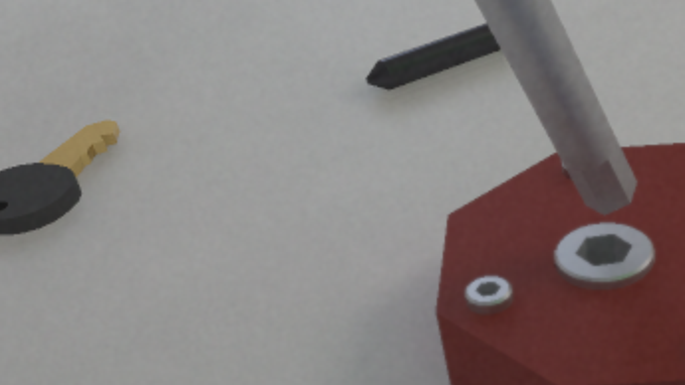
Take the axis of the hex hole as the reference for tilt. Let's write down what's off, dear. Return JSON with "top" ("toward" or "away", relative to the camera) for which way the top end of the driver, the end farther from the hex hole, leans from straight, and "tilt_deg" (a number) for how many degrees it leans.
{"top": "toward", "tilt_deg": 13}

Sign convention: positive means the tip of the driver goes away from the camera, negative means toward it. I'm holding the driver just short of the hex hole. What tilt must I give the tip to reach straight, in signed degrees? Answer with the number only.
-13

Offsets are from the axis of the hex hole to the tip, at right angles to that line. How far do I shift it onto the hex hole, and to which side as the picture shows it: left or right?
1.7 mm to the left

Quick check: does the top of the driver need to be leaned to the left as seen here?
No.

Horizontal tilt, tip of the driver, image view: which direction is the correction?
Left

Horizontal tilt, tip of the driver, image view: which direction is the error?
Right

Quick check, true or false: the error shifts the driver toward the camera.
False
